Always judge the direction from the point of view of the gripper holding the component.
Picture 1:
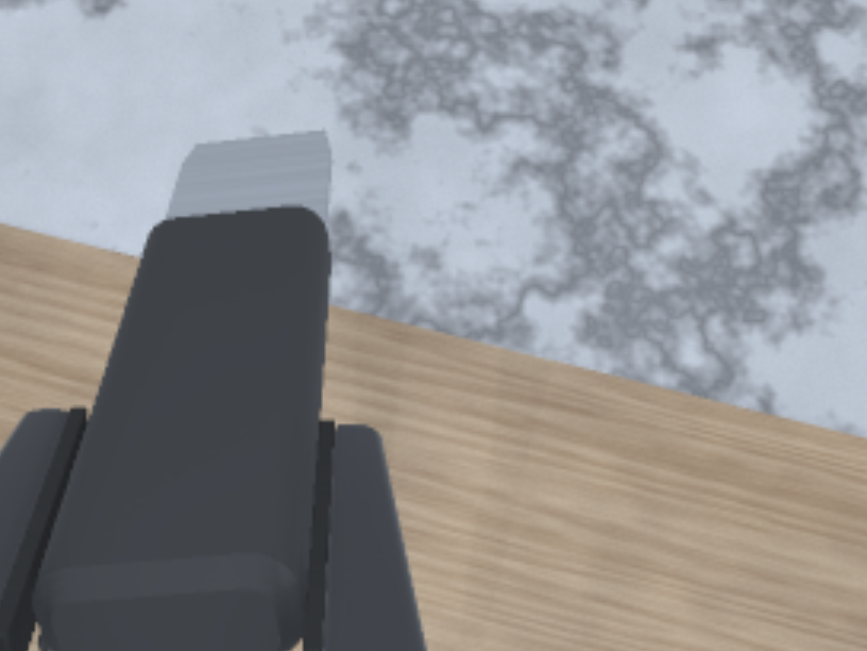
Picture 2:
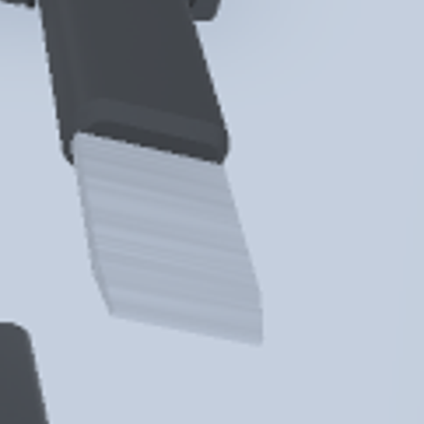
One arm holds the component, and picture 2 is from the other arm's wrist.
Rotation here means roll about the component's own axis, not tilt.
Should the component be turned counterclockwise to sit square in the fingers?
No
